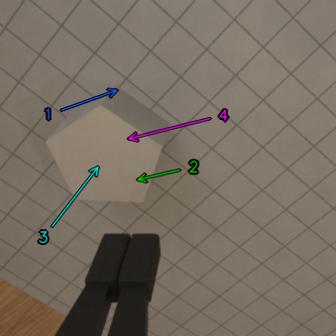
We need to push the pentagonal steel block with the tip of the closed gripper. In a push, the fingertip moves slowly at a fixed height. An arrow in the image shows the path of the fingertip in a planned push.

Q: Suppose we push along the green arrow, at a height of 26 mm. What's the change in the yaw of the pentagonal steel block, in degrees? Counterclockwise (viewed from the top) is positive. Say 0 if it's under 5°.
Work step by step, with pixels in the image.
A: The push goes from (179, 169) to (138, 179).
In the image, it goes mostly left.
The center of mass is at (112, 147). Projected to the push's height, it's at (109, 152).
The push's line passes below the center of mass.
Pushing left, below the center of mass, turns it clockwise.
Answer: -19
